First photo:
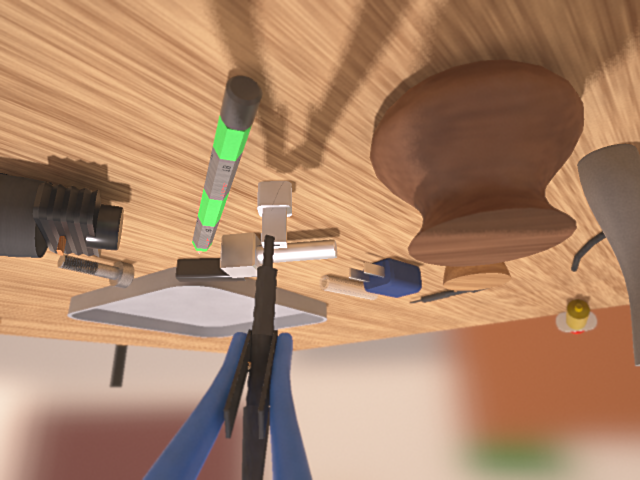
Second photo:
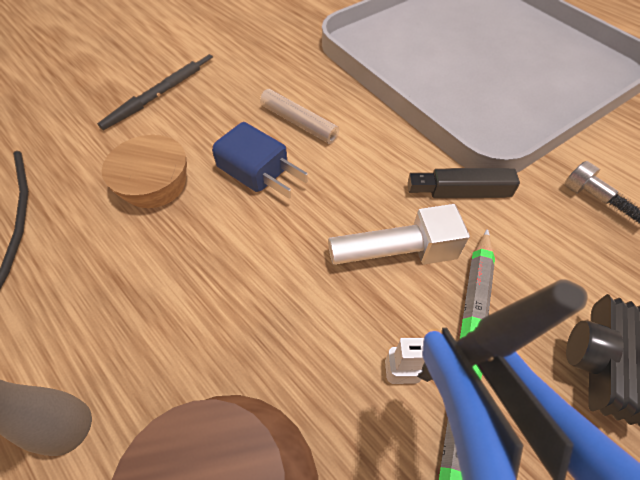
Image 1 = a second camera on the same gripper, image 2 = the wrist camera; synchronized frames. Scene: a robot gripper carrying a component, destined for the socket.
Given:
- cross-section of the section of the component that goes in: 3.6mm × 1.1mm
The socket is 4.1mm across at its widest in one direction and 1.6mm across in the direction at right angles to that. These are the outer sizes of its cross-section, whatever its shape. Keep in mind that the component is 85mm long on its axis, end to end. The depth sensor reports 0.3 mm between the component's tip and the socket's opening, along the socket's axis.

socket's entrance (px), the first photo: (274, 245)
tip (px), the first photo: (269, 236)
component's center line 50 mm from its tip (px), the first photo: (259, 377)
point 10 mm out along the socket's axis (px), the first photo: (274, 269)
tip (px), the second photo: (422, 378)
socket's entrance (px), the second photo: (415, 347)
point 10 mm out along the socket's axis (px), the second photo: (421, 337)
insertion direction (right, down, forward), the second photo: [0.00, 0.55, 0.83]
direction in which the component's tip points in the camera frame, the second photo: [-0.04, 0.44, 0.90]
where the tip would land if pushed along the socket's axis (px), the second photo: (422, 378)
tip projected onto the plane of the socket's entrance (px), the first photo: (269, 235)
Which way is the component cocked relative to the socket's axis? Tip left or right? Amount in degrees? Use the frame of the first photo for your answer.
right, 3°
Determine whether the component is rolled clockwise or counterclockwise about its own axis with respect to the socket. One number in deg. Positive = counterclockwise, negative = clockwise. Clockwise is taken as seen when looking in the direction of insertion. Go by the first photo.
-28
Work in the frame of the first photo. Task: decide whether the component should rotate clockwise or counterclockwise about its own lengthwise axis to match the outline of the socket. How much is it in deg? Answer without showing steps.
counterclockwise, 28°
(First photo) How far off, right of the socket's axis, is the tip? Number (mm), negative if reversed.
-2
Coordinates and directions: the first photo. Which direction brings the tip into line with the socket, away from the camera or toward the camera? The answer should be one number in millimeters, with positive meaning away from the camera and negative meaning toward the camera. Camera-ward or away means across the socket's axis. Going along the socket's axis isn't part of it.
10
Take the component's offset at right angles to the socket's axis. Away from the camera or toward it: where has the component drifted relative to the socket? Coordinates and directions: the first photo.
Toward it
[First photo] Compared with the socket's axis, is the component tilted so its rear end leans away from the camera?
no
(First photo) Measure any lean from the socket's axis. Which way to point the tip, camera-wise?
Toward the camera.
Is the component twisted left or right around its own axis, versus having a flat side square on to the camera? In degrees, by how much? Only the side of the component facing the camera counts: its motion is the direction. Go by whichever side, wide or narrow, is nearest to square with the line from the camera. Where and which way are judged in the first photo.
Unclear from this view: somewhere between 8° left and 38° right. I'd look again from closer, or from another side.
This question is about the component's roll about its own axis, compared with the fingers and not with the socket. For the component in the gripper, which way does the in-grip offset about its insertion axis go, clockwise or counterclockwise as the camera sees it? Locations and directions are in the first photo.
clockwise
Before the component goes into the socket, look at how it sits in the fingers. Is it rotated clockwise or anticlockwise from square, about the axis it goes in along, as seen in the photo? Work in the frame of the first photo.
It's rotated clockwise from square.
